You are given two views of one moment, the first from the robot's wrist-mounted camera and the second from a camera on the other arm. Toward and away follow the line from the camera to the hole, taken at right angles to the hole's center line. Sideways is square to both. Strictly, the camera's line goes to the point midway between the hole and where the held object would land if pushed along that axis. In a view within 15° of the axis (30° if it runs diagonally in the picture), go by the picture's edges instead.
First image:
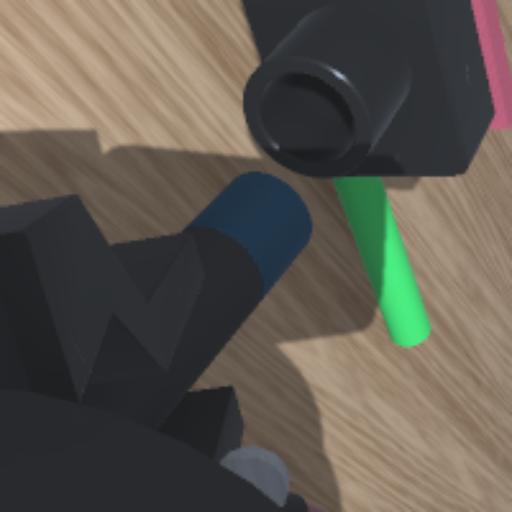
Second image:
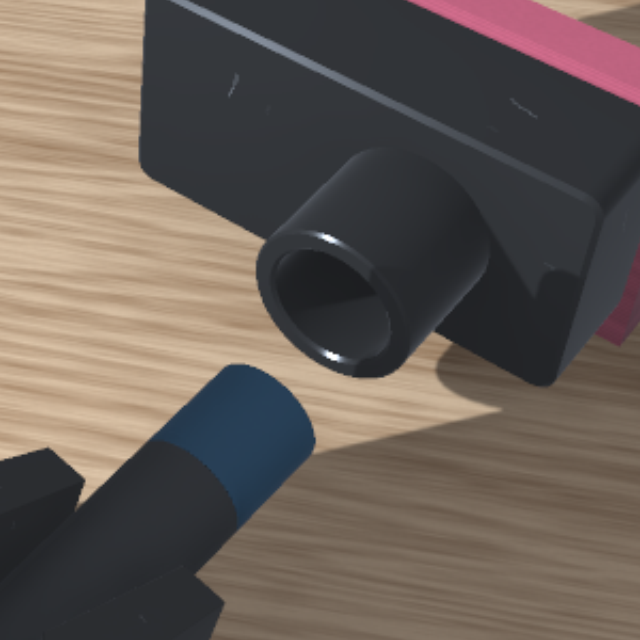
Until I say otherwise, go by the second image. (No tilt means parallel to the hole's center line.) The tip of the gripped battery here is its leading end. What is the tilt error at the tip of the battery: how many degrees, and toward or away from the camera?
4° toward the camera
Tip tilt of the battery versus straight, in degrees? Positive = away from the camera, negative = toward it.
-4°
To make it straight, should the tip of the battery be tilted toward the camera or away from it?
The tip should be tilted 4° away from the camera.
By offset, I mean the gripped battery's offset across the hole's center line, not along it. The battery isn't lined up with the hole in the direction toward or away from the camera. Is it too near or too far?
Too near
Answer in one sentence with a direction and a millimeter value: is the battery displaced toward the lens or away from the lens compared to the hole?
It is displaced 3.2 mm toward the lens.
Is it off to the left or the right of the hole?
right
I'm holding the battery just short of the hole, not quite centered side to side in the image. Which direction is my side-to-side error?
Rightward.
